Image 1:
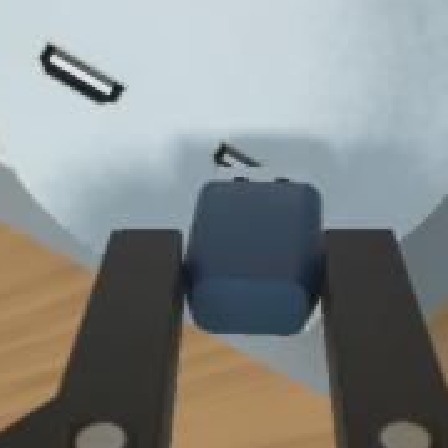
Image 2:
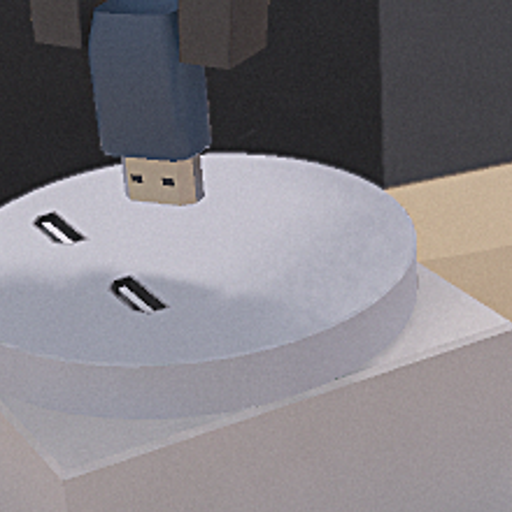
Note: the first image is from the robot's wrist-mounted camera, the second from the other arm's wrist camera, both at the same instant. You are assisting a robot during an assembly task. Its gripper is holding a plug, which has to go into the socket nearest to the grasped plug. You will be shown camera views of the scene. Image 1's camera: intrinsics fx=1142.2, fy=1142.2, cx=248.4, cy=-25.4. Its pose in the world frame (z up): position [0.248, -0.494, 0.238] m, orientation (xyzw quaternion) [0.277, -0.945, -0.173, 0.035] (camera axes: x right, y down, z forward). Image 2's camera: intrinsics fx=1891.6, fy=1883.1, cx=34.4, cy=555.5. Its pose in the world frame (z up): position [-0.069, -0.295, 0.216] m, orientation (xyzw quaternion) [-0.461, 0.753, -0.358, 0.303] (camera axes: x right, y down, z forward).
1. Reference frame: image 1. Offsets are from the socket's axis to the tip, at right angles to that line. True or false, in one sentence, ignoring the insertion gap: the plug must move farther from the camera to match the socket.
True, it must move farther from the camera.
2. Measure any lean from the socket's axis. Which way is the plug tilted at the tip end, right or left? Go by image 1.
Right
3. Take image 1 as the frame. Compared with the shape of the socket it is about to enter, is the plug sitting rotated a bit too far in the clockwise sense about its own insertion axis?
No
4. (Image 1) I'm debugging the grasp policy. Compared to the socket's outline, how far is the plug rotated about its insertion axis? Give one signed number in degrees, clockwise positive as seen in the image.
-33°
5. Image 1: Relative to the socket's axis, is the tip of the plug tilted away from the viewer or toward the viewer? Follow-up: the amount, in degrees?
away, 1 deg
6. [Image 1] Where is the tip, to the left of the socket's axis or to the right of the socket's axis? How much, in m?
right, 0.002 m
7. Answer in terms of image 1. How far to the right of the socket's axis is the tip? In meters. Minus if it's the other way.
0.002
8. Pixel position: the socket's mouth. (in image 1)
[251, 174]
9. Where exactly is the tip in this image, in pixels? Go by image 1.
[263, 179]
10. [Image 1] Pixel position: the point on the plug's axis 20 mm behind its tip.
[255, 251]
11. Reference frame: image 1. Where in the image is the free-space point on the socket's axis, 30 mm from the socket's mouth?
[245, 281]
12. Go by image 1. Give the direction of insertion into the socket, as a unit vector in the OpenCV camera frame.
[0.03, -0.35, 0.94]
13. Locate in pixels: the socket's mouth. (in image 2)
[135, 295]
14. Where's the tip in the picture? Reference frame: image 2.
[162, 199]
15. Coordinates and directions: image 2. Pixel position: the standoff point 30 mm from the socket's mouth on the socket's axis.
[117, 129]
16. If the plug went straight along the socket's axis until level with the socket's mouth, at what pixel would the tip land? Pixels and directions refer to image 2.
[169, 277]
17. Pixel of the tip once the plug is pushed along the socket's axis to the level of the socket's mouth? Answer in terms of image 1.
[264, 133]
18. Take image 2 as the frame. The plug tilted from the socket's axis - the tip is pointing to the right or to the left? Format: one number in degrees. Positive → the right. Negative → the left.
1
